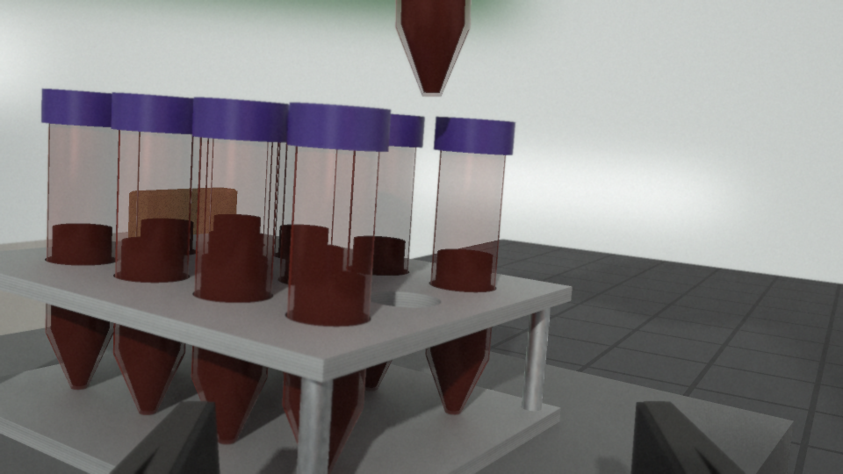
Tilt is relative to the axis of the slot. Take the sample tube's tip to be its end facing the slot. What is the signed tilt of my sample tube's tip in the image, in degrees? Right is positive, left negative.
3°
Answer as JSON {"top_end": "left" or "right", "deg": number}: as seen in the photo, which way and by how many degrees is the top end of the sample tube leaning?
{"top_end": "left", "deg": 3}
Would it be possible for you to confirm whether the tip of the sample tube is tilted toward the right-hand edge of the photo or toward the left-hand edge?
It is tilted toward the right-hand edge.
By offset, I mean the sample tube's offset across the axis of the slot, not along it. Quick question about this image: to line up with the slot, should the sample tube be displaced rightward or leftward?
It should be displaced leftward.
